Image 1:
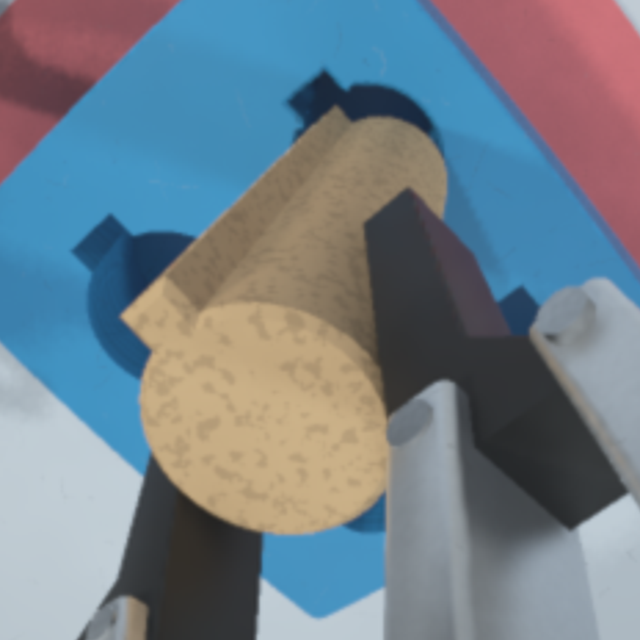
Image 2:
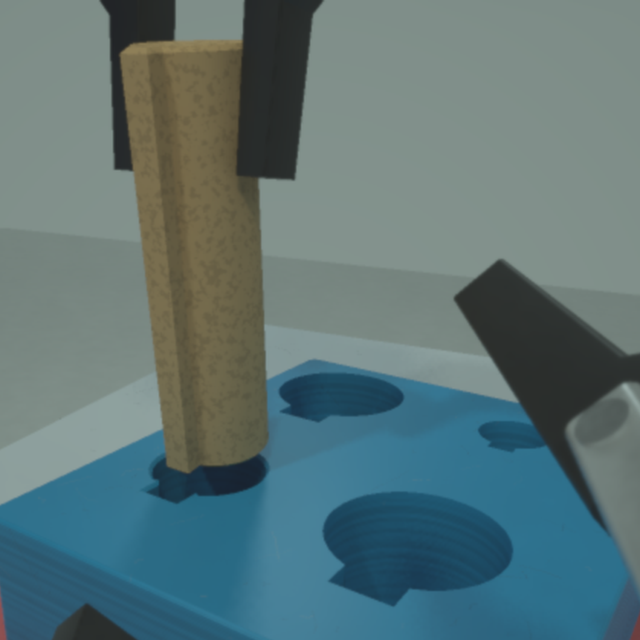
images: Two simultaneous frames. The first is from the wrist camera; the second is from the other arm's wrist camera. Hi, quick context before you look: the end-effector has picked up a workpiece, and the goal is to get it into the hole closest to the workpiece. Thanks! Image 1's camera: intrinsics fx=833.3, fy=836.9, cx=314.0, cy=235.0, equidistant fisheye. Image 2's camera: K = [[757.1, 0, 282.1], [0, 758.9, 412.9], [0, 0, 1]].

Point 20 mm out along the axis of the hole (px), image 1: [364, 184]
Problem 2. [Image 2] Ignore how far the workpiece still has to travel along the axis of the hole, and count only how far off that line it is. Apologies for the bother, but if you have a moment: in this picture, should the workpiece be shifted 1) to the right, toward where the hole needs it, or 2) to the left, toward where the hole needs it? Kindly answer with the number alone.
2
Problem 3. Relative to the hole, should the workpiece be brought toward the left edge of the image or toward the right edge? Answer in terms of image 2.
It should be brought toward the left edge.
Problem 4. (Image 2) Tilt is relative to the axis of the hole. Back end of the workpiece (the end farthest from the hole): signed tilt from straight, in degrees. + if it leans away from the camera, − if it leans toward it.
-6.4°
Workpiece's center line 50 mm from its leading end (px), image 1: [347, 254]
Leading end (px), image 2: [219, 442]
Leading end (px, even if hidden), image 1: [382, 180]
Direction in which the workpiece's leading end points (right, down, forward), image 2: [0.02, 0.88, 0.48]
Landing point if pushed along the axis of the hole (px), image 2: [219, 461]
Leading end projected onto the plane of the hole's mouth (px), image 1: [382, 172]
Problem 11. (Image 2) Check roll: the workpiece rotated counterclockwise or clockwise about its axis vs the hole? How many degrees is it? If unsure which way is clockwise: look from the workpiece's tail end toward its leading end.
Counterclockwise, 1.5°
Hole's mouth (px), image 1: [367, 156]
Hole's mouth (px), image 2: [209, 467]
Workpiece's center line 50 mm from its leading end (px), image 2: [207, 282]
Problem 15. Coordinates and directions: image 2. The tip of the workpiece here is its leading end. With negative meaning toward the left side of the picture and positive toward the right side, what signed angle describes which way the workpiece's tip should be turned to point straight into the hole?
-3.2°
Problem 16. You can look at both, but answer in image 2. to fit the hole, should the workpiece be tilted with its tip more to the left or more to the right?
left
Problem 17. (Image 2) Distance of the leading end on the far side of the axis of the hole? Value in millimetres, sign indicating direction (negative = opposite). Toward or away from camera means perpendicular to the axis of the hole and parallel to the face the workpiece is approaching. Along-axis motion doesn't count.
+4.2
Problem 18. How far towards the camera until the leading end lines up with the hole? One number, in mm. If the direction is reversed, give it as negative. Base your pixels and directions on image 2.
+4.2
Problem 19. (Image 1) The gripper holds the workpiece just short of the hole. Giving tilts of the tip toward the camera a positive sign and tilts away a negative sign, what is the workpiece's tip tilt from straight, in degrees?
-3.9°
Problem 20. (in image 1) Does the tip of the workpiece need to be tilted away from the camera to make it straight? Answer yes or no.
no
